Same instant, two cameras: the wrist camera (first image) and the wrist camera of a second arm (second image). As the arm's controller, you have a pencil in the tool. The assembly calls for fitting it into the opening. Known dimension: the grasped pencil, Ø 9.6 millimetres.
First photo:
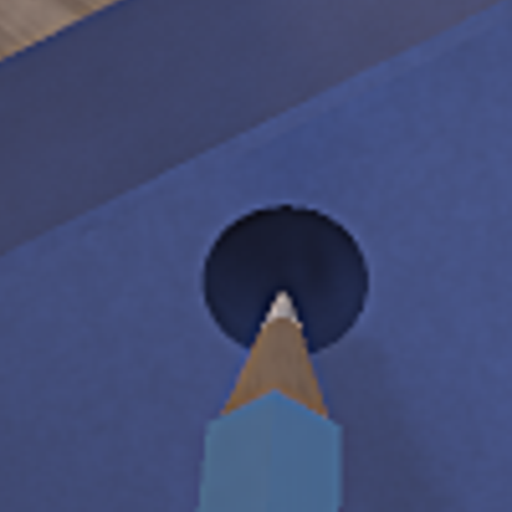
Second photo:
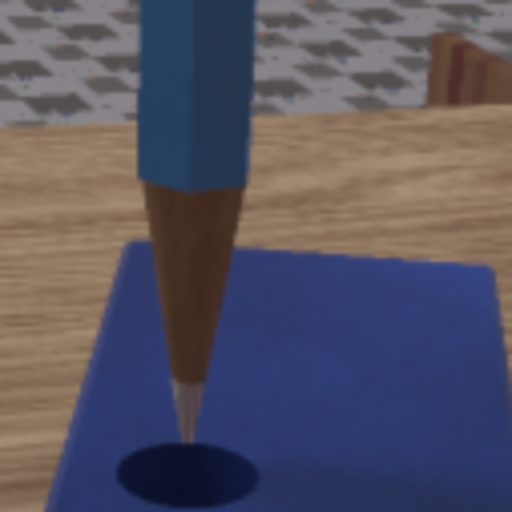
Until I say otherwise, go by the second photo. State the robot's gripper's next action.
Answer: It's lined up and straight, so guide it straight in.
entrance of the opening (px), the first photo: (285, 282)
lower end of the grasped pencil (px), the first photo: (283, 300)
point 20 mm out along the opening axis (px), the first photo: (278, 415)
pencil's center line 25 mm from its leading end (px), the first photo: (272, 474)
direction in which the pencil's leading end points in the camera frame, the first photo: [-0.01, -0.28, 0.96]
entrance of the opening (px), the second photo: (187, 474)
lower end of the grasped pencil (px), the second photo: (187, 440)
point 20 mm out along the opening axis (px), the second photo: (195, 248)
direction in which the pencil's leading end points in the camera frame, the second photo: [-0.07, 0.86, 0.50]
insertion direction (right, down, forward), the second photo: [-0.07, 0.86, 0.51]
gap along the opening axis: 3 mm
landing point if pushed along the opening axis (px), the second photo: (186, 474)
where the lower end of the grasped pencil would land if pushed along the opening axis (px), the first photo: (284, 280)
